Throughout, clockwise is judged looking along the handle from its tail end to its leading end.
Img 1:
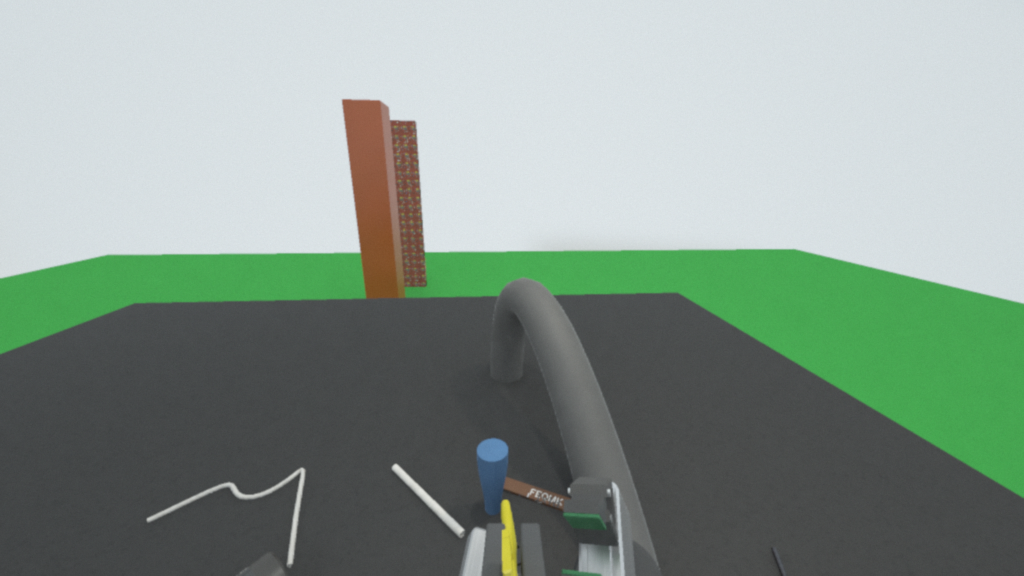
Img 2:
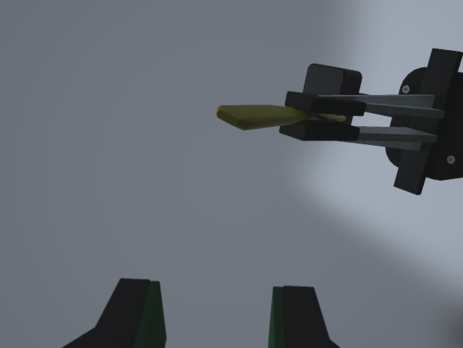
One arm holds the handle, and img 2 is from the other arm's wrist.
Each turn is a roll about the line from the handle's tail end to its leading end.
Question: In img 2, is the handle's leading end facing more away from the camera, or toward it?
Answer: Toward

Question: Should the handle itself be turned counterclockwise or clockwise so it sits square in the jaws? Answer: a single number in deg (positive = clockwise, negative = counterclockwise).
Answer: +13

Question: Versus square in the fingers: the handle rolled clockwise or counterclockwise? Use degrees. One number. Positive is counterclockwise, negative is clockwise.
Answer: +13
